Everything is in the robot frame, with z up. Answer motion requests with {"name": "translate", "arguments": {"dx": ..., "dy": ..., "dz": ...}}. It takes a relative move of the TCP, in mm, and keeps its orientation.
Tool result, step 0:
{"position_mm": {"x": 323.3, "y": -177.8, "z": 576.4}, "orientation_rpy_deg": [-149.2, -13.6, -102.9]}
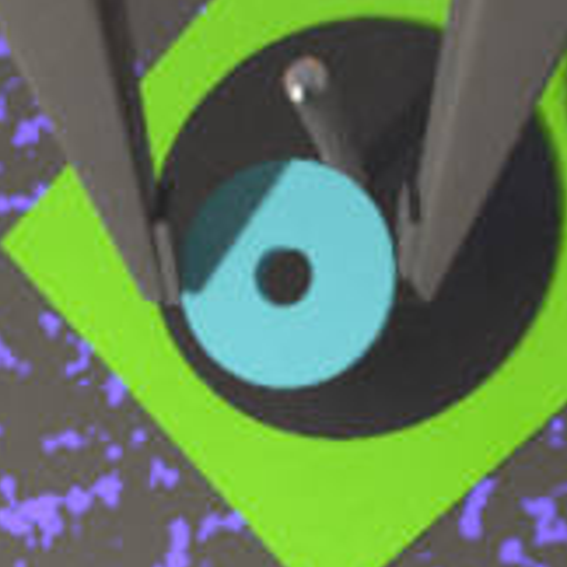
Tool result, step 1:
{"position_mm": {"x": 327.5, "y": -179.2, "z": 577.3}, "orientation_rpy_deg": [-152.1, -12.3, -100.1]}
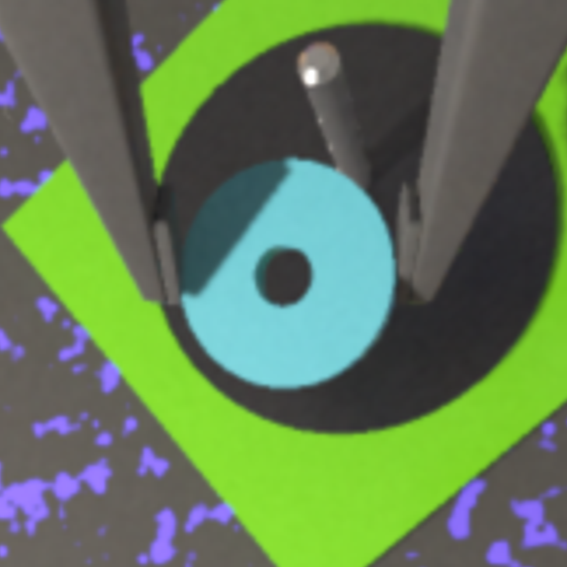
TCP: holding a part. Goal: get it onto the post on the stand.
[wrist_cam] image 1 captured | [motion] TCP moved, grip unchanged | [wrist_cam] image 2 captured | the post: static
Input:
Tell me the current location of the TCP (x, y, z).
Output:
{"x": 327.5, "y": -179.2, "z": 577.3}
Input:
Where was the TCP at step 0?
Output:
{"x": 323.3, "y": -177.8, "z": 576.4}
